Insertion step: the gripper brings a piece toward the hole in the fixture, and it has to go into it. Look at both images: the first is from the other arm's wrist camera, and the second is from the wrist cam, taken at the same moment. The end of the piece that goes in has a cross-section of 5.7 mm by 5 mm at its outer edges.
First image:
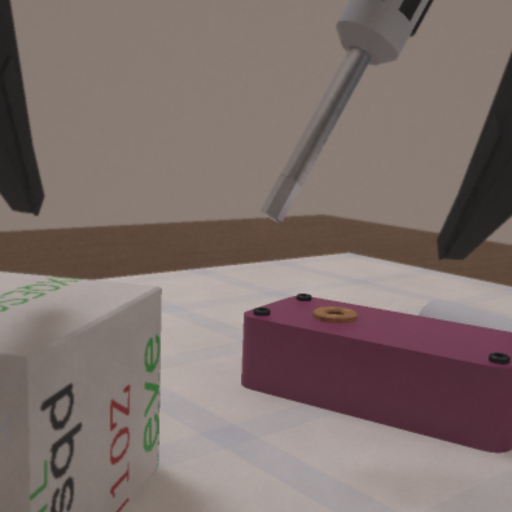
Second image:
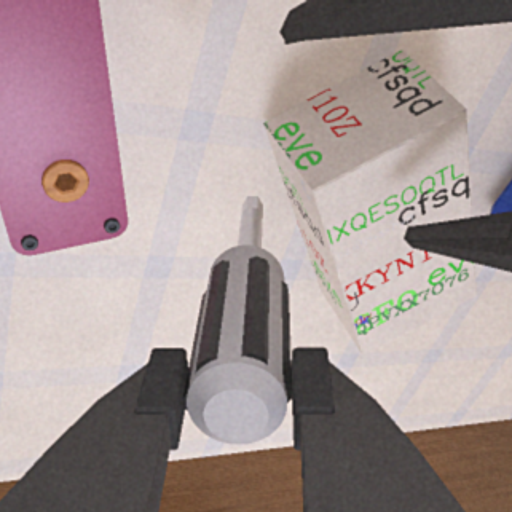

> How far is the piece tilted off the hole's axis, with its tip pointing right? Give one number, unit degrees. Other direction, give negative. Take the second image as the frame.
16
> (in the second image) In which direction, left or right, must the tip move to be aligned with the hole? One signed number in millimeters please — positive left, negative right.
44.0
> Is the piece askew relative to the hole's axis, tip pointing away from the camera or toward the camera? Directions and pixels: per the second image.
away
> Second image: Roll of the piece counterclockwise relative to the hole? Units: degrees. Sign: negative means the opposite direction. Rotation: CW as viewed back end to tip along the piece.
0
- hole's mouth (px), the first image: [335, 311]
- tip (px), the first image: [270, 217]
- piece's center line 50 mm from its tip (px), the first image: [372, 31]
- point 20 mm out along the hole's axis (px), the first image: [339, 245]
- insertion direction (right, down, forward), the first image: [-0.05, 0.98, 0.18]
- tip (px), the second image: [252, 204]
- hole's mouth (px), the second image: [66, 183]
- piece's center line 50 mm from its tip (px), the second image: [246, 286]
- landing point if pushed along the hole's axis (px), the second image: [214, 143]
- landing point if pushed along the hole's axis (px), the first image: [264, 348]
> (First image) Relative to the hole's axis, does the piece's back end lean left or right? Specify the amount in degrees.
right, 25°
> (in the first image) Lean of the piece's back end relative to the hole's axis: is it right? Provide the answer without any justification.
yes
